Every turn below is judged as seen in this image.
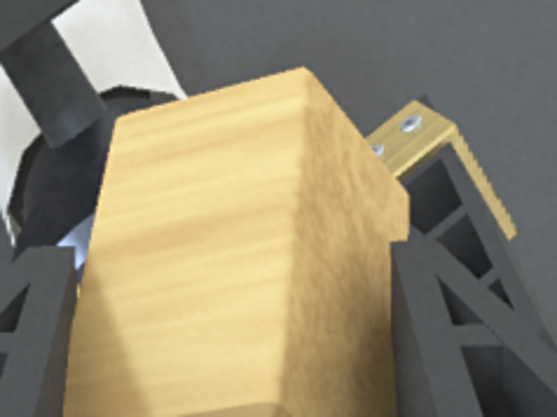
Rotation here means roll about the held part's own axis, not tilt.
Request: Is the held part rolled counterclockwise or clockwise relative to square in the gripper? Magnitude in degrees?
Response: 30° counterclockwise
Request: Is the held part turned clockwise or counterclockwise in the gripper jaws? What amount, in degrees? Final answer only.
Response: 30° counterclockwise
